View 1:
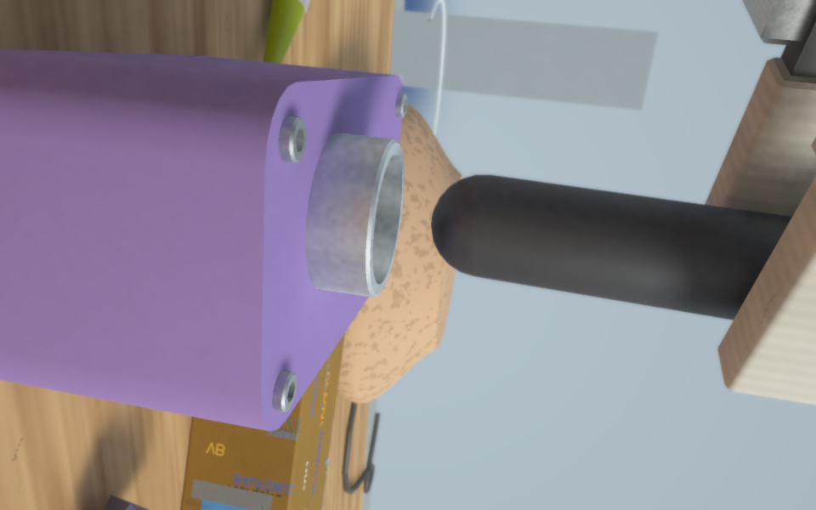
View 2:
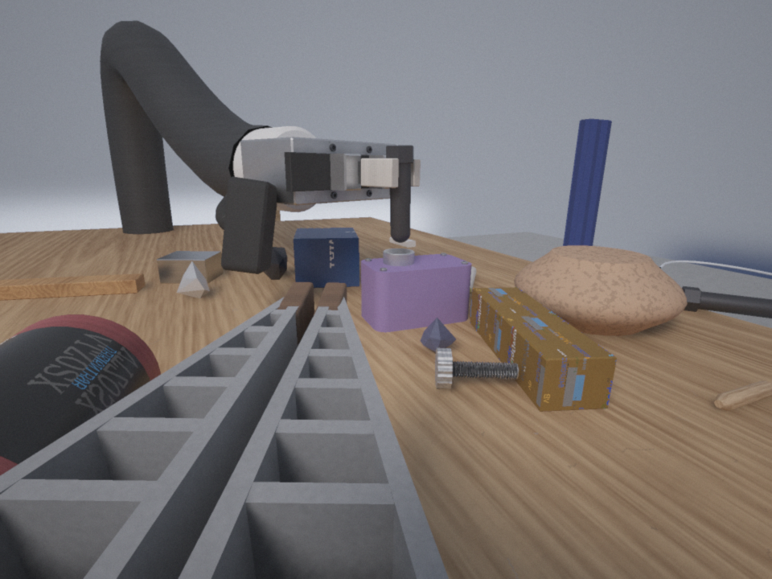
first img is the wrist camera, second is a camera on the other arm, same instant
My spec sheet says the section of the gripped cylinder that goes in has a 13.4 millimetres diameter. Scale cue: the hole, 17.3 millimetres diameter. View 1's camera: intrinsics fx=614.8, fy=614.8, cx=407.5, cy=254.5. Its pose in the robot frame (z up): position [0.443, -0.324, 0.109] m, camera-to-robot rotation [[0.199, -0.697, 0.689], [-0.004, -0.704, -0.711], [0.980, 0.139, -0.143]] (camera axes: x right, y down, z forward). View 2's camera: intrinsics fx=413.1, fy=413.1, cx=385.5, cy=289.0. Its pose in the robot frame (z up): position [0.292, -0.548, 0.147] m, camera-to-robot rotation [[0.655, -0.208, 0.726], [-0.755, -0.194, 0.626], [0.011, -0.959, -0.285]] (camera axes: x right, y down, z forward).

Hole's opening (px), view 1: (388,219)
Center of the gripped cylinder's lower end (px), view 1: (433,218)
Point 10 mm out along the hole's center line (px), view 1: (464,229)
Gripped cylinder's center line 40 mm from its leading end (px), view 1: (757,268)
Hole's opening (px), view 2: (398,251)
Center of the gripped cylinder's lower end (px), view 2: (400,242)
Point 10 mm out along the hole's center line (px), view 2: (399,236)
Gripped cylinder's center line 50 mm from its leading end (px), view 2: (400,163)
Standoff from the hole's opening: 5.7 mm
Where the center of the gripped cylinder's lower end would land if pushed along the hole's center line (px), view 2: (400,250)
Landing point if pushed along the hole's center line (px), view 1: (391,212)

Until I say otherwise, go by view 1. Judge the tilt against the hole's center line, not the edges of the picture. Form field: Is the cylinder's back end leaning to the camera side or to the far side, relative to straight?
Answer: The back end leans 2° to the camera side.

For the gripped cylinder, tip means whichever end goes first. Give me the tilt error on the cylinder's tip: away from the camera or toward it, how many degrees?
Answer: Away from the camera, 2°

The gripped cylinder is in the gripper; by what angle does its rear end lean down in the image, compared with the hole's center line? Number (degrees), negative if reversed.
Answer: 1

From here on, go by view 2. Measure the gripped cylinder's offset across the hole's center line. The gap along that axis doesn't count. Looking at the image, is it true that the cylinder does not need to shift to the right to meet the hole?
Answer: Yes

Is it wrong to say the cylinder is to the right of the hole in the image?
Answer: No
